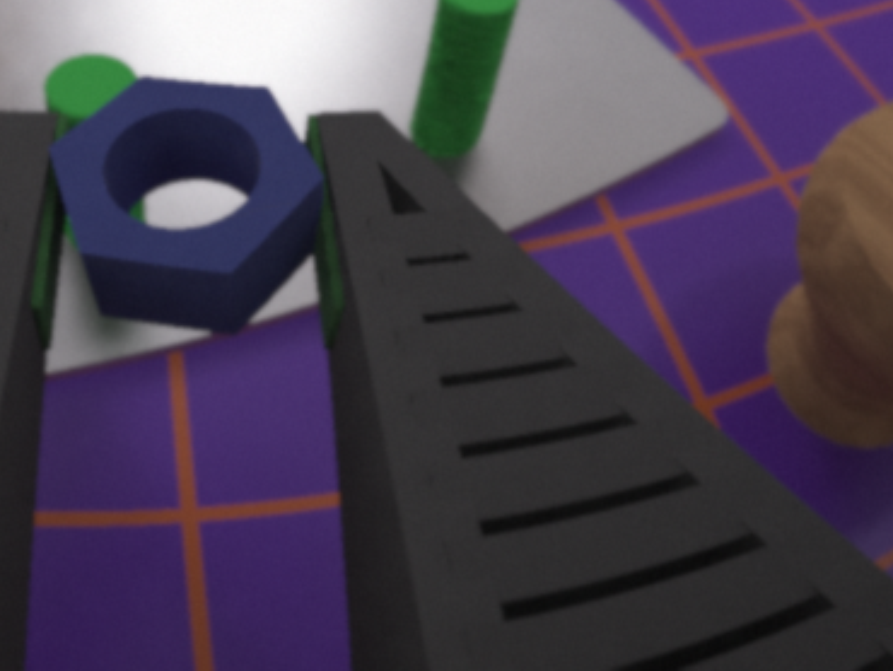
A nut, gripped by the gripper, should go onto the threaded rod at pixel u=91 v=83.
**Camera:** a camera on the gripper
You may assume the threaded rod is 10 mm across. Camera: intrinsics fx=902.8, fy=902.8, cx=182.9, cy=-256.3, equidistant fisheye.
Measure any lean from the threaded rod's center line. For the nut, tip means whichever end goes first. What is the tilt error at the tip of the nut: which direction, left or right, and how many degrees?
Right, 5°
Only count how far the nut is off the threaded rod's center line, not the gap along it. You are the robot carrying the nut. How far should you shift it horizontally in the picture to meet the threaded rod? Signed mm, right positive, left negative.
-7.6 mm
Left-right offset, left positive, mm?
-7.6 mm
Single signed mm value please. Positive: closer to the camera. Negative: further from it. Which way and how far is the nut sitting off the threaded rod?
26.6
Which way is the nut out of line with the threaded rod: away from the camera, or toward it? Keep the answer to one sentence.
It is out of line toward the camera.
